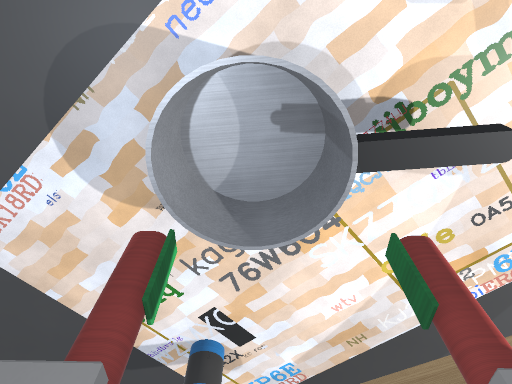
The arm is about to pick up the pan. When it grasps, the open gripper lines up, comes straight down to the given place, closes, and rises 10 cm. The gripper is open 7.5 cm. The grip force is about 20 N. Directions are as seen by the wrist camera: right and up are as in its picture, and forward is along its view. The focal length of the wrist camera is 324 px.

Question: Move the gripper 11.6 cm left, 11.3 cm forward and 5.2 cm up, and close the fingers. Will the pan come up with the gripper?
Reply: No.

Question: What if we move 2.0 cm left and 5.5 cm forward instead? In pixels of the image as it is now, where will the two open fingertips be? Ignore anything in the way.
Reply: (164, 224) and (307, 226)

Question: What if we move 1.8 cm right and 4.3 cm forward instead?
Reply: (234, 227) and (388, 229)

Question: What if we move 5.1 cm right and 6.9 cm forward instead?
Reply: (296, 222) and (428, 224)

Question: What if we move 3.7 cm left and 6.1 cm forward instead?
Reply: (136, 223) and (274, 225)
